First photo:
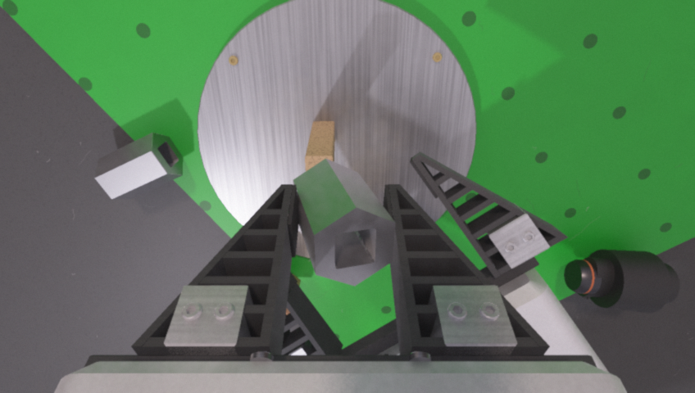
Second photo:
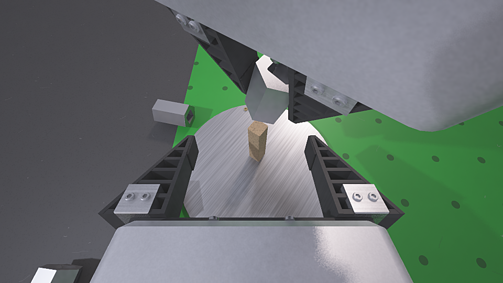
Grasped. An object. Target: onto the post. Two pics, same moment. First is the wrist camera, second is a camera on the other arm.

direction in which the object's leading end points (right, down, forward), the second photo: [-0.18, 0.30, 0.94]
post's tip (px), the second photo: [257, 127]
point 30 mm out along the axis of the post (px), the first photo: [315, 198]
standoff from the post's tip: 29.2 mm
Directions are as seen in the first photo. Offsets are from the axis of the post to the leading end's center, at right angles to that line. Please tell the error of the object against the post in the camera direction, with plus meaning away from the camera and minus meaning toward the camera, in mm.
-2.7 mm
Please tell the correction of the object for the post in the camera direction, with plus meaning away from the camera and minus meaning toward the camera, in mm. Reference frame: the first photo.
+2.7 mm
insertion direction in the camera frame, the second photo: [0.02, 0.47, 0.88]
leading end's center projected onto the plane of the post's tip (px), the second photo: [263, 128]
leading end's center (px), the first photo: [326, 192]
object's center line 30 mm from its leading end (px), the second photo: [278, 80]
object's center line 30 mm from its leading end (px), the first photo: [347, 233]
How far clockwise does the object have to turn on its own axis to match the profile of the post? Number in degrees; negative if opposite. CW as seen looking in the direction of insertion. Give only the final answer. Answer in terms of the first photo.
-1
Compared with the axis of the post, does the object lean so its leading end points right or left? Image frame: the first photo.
left
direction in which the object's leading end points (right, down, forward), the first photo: [-0.26, -0.45, 0.85]
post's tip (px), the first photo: [319, 168]
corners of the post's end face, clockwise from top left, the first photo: [304, 156], [332, 155], [333, 181], [306, 181]
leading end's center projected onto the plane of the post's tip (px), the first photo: [328, 164]
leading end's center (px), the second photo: [265, 105]
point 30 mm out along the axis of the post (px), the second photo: [258, 104]
